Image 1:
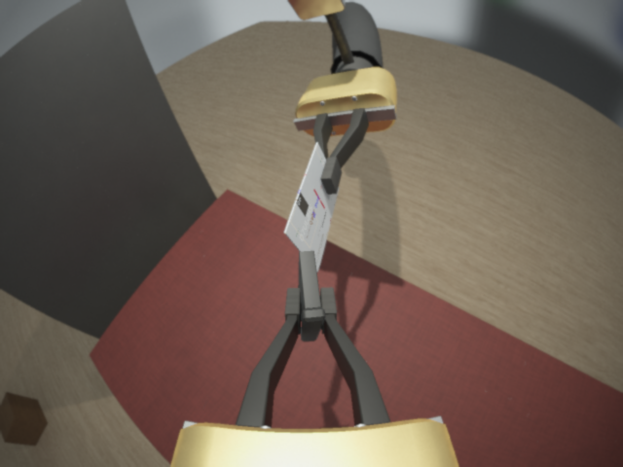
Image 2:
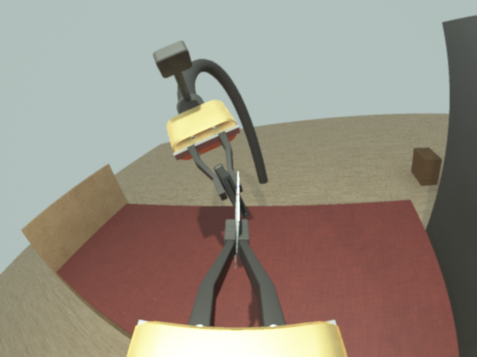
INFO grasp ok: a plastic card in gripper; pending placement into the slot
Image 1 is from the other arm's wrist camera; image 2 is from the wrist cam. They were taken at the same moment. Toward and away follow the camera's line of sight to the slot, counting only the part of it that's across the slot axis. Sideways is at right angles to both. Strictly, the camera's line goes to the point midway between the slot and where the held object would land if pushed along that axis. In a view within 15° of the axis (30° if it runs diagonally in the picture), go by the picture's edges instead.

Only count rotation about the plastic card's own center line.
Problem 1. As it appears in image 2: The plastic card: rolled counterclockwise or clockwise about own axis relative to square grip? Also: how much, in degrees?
clockwise, 3°

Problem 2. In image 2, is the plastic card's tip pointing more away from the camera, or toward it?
away
